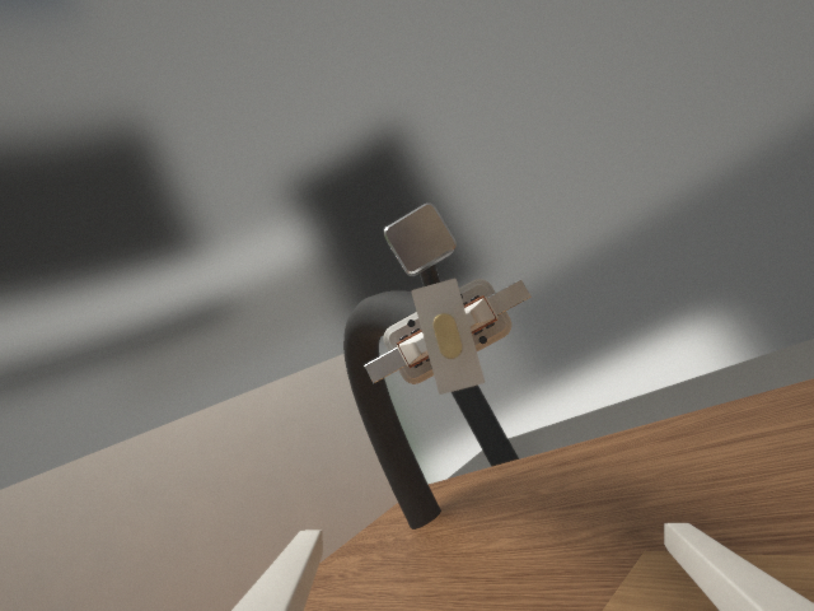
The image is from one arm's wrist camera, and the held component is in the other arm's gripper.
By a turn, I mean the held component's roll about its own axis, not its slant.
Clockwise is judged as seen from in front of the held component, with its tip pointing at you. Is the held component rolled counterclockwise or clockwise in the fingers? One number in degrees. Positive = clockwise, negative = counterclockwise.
+14
